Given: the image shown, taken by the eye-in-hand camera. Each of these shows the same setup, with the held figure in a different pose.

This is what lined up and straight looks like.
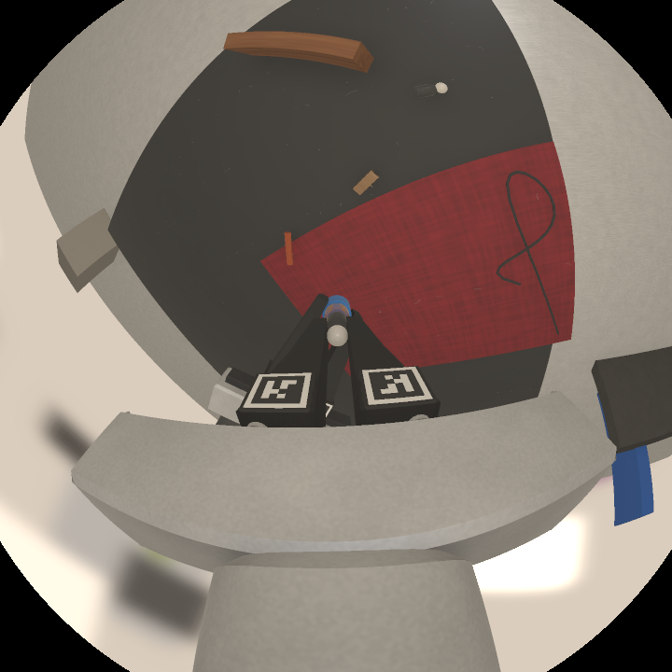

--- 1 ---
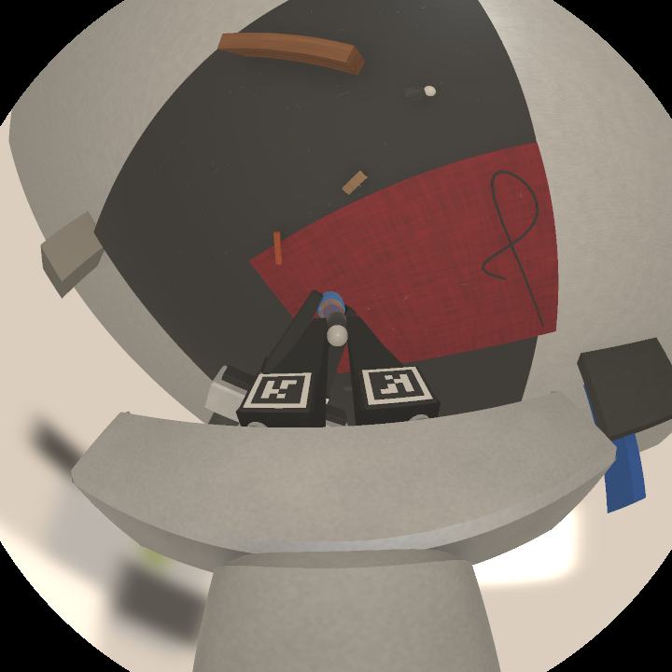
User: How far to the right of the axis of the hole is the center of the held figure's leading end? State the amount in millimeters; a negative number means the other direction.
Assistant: 2.2
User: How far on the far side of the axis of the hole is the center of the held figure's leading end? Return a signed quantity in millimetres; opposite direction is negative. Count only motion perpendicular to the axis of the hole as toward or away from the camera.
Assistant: 1.8
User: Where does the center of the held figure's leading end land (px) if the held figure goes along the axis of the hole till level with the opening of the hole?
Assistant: (335, 315)
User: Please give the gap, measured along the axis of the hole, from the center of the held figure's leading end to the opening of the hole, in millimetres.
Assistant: 10.0

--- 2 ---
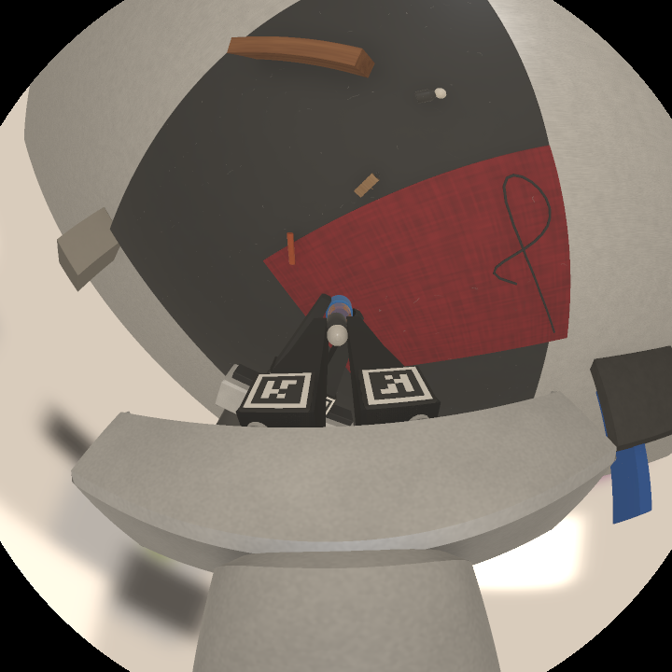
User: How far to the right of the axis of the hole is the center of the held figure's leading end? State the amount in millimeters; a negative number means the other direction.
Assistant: -2.1
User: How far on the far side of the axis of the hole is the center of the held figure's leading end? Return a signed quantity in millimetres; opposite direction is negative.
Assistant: -1.8
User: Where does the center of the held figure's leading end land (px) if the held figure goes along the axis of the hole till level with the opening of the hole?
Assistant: (336, 315)
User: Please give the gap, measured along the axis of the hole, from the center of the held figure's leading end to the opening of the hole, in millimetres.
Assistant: 12.9

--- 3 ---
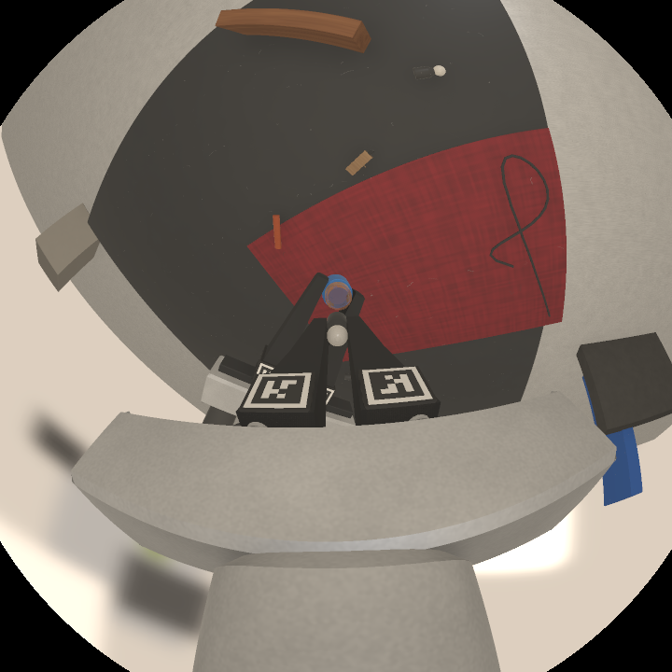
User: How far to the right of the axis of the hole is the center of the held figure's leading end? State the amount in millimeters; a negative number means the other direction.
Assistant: -4.3
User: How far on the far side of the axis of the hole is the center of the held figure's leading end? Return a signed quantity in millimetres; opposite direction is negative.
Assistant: 13.5
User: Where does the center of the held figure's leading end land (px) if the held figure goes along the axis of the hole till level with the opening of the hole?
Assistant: (336, 320)
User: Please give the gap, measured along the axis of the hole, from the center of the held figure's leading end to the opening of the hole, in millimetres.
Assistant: 0.6

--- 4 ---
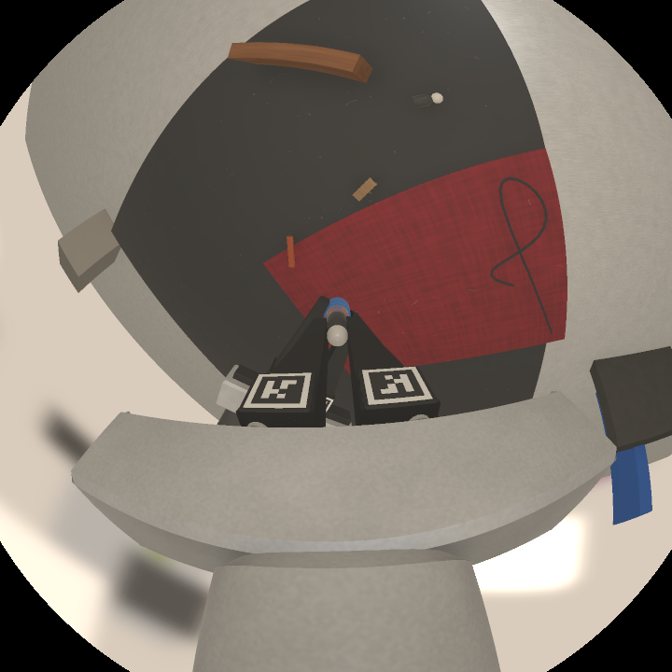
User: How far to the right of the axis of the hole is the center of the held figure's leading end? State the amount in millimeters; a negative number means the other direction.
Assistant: -0.3
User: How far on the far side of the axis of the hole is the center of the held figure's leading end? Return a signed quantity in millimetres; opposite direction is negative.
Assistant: -4.7
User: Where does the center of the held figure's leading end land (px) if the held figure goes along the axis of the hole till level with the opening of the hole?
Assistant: (336, 312)
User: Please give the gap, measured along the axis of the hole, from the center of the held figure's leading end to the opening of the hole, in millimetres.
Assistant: 16.8
